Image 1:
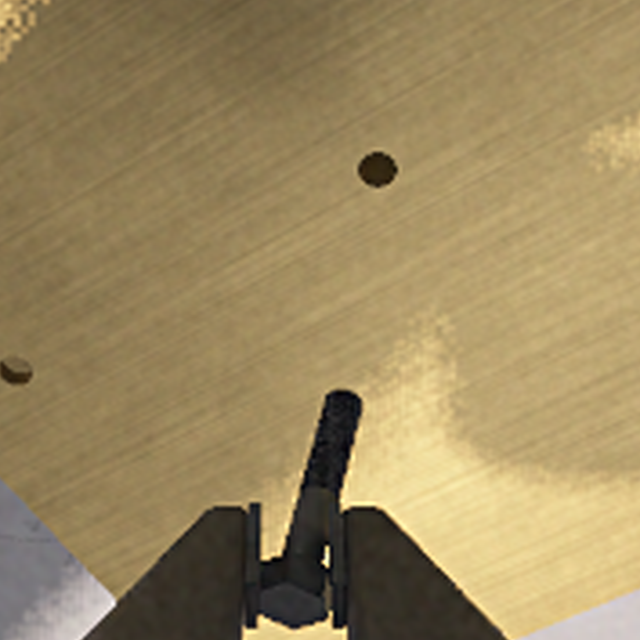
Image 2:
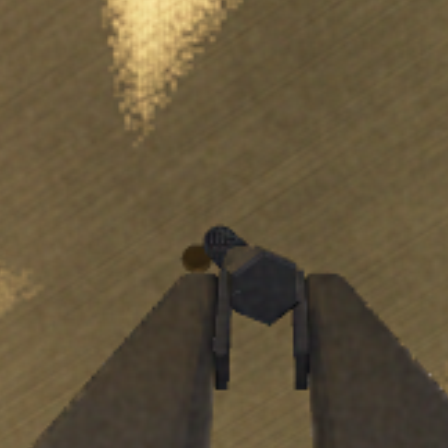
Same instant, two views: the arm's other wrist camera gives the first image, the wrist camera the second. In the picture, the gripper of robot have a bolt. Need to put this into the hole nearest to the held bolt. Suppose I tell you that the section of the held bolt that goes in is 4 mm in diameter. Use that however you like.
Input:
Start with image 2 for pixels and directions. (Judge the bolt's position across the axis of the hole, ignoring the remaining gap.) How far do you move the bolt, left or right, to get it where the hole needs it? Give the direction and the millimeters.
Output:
2.9 mm left
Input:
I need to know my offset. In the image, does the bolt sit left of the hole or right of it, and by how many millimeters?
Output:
Right of it, 2.9 mm
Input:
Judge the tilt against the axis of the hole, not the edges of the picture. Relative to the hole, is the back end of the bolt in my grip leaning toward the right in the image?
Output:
Yes
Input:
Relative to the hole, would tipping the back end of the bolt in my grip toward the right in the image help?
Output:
No
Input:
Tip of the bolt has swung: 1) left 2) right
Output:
1
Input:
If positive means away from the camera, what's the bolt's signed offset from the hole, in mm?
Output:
-10.9 mm
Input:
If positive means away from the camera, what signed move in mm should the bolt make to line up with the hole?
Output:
+10.9 mm
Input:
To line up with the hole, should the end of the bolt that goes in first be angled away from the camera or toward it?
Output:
toward
